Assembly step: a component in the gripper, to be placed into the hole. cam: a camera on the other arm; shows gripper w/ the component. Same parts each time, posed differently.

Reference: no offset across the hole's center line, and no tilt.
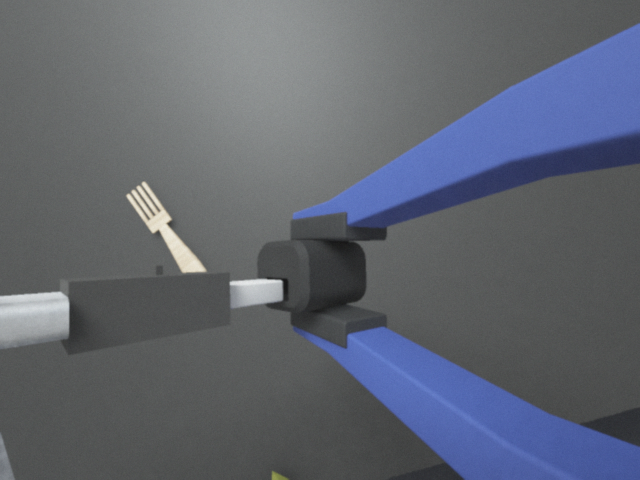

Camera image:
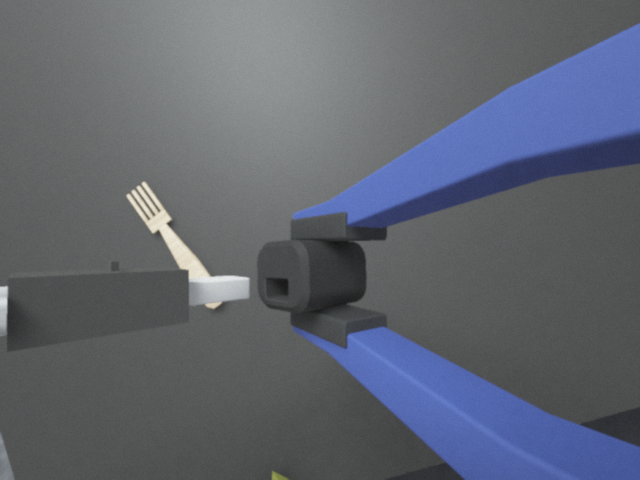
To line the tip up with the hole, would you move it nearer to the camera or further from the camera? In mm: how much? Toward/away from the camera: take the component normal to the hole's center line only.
6.3 mm nearer
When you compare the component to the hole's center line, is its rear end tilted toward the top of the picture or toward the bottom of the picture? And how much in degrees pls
0°
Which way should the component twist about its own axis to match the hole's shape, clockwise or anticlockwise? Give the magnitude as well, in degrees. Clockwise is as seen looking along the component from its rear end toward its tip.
2° anticlockwise
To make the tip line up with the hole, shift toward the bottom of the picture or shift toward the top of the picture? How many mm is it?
2.1 mm down

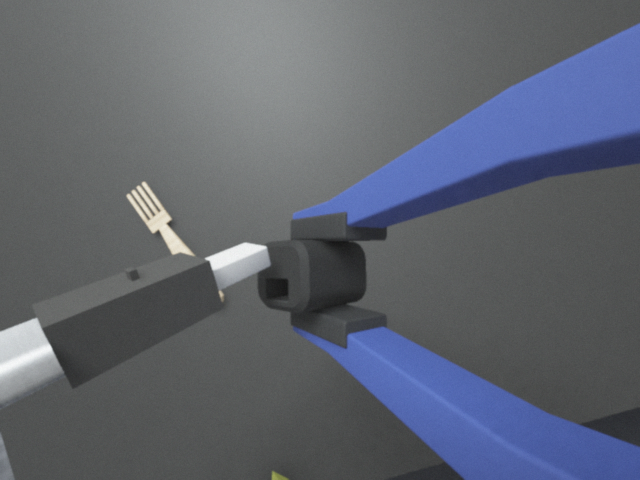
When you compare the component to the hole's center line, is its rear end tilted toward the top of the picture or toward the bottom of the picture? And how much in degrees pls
20° down
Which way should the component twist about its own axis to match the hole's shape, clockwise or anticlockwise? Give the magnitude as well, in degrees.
9° anticlockwise
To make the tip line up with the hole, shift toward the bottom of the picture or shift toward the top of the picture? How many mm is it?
12.2 mm down

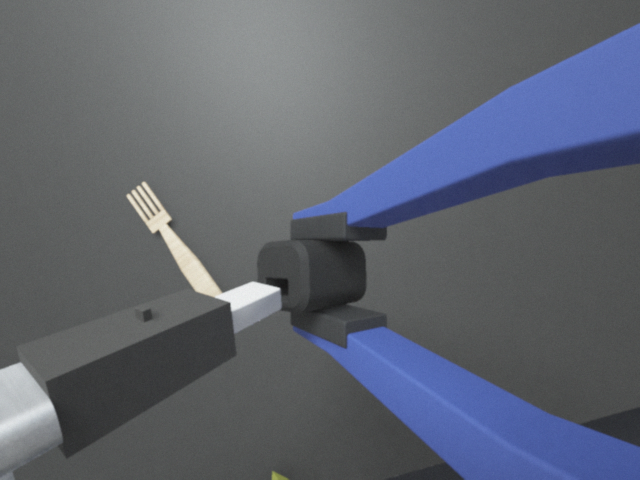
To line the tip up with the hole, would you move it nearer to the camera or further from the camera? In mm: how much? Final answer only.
5.6 mm further
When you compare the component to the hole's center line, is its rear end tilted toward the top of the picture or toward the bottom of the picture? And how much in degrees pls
14° down
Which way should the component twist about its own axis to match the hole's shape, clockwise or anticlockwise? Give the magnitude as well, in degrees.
9° anticlockwise
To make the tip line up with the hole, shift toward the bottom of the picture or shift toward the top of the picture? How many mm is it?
1.4 mm up

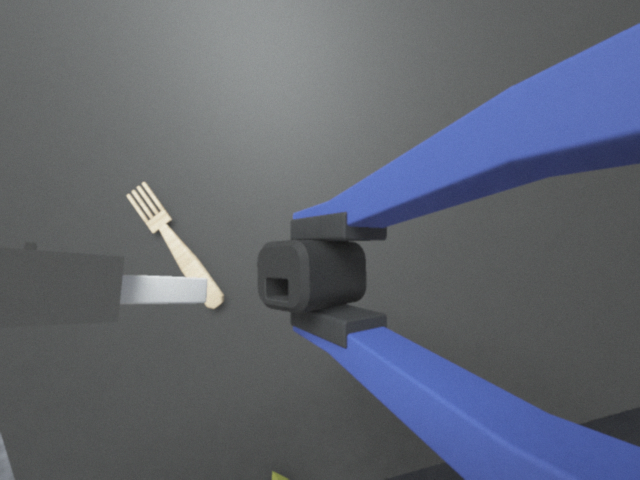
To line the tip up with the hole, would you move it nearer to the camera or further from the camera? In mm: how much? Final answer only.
0.2 mm nearer
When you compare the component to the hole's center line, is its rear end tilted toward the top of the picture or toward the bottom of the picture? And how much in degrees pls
6° up
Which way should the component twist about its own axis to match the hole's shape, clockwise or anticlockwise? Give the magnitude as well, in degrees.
6° clockwise
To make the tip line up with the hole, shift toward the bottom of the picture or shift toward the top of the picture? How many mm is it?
1.8 mm down
